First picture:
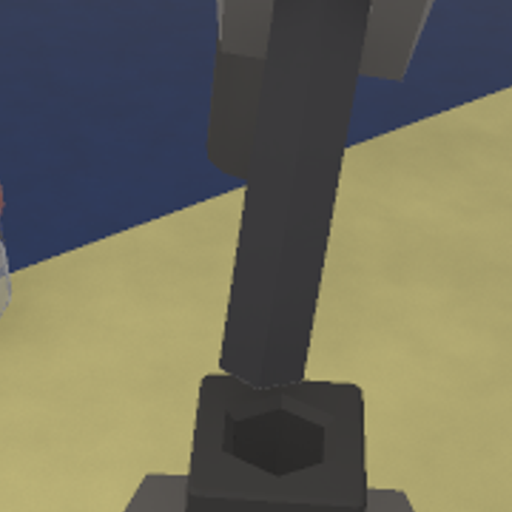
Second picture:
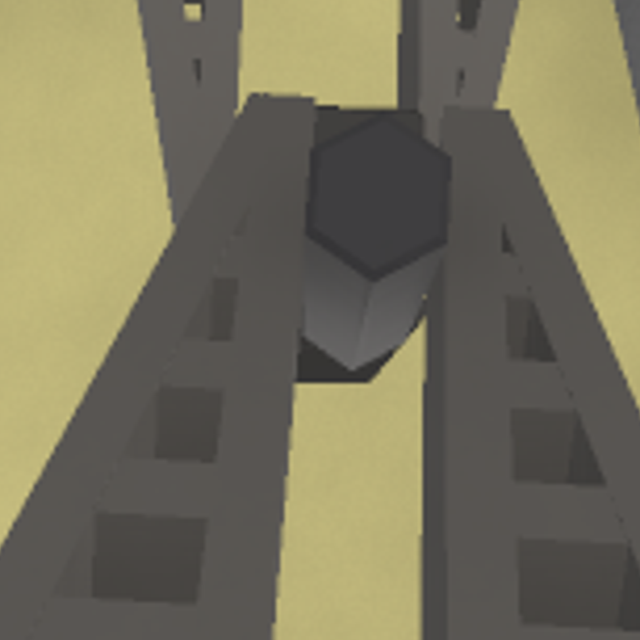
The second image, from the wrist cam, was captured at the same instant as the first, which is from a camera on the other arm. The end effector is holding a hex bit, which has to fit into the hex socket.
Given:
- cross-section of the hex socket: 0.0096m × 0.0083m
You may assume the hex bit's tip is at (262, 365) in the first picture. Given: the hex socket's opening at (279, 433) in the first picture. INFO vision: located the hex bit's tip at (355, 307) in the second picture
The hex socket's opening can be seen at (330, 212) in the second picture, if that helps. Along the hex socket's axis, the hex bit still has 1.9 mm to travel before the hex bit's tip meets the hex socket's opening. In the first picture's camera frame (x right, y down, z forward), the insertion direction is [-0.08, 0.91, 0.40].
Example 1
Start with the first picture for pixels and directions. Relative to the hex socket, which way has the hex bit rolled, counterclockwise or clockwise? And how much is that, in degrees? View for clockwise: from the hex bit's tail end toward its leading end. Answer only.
Clockwise, 3°
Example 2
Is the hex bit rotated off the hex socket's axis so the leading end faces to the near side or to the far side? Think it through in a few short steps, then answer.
If it were straight, the hex bit would be seen about 54° from end-on
It's seen about 56° from end-on
Its tail end leans 56 - 54 = 2° to the far side, so its leading end points to the near side
Final answer: Near side
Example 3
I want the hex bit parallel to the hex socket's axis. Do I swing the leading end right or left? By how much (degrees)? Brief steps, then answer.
Leading end at (262, 365)
30 mm back along its center line: (309, 77)
If it were straight, that would be at (283, 79)
The difference has a component of 25.7 px right
At about 11.48 px/mm, that's 25.7 / 11.48 = 2.2 mm
Its tail end leans asin(2.2 / 30) = 4° that way, so its leading end points left
Final answer: Right, 4°
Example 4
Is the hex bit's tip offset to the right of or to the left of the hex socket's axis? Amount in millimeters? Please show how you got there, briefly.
Leading end at (262, 365), hex socket at (279, 433)
Gap along the axis ≈ 1.9 mm
Pushed straight in, it lands at (260, 381)
Its miss has a component of 23.2 px left
Scale that way ≈ 10.71 px/mm
Offset = 23.2 / 10.71 = 2.2 mm
Final answer: Left, 2.2 mm
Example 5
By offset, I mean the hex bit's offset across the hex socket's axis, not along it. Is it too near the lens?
No
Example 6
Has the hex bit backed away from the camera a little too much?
Yes
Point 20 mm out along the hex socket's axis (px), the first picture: (295, 244)
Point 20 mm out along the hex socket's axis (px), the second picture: (354, 160)
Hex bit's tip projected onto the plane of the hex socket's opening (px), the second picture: (353, 311)
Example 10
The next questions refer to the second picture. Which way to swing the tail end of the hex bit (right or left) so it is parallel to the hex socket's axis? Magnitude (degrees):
Right, 4°
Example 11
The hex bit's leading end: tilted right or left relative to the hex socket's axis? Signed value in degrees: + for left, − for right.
-4
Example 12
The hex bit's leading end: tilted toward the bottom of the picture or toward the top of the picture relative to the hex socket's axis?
Up
